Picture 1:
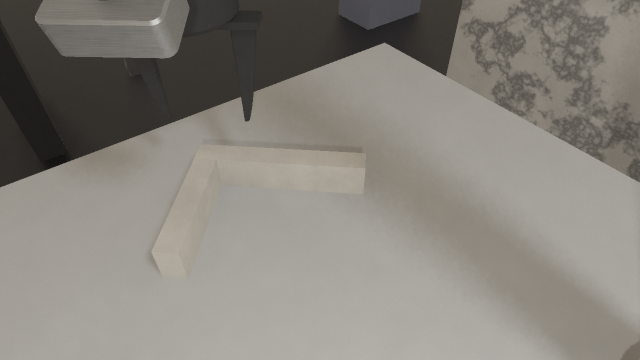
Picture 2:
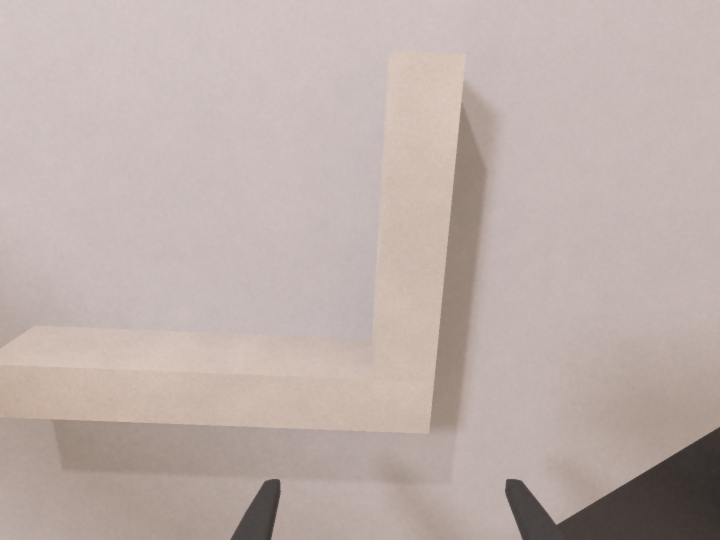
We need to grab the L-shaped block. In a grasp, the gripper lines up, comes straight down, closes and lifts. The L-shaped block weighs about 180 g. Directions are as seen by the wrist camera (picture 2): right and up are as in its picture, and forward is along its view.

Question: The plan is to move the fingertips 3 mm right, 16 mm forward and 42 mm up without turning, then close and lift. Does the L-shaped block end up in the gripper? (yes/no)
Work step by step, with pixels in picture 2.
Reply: Open fingertips: (296, 342) and (501, 342)
Their height above the table: 42 mm
Way in: clear.
Between the pads: nothing. They close 7 mm short of it.
Answer: no

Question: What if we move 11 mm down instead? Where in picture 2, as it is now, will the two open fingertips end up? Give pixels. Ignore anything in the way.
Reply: (280, 523) and (505, 523)

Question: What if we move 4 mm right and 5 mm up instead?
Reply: (292, 471) and (517, 471)

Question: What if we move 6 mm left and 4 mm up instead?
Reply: (261, 472) and (486, 472)

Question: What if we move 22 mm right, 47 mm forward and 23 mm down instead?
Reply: (355, 496) and (529, 496)

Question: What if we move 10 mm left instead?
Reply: (246, 486) and (471, 485)

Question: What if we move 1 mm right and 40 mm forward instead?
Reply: (297, 442) and (477, 442)

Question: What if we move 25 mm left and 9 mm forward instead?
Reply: (208, 474) and (421, 474)
